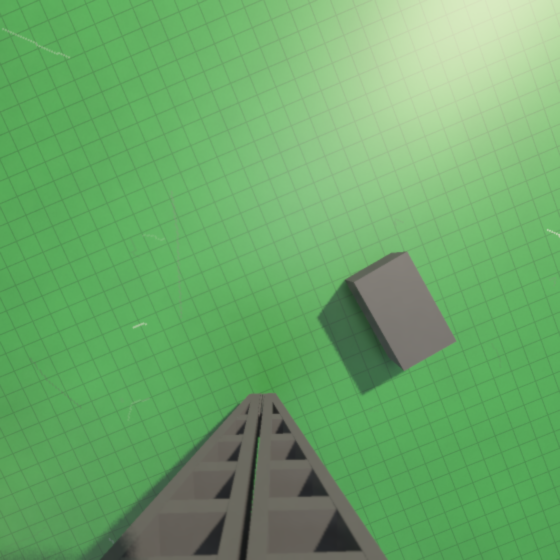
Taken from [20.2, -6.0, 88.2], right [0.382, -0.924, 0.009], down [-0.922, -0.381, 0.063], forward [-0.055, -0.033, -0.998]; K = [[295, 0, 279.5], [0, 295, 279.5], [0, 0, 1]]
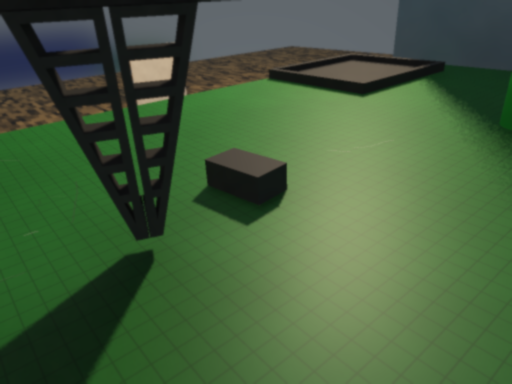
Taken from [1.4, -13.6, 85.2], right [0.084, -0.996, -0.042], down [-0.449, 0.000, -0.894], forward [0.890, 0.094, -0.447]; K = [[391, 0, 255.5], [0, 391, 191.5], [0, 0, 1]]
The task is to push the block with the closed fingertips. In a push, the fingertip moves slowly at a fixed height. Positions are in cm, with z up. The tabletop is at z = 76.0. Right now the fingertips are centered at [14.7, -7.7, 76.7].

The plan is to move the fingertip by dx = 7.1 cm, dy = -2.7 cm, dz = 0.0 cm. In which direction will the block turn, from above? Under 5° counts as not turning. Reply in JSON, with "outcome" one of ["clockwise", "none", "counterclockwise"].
{"outcome": "clockwise"}

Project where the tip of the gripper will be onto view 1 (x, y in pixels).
[395, 266]

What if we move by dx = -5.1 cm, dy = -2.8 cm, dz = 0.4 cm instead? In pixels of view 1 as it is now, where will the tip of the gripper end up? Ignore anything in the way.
[280, 546]
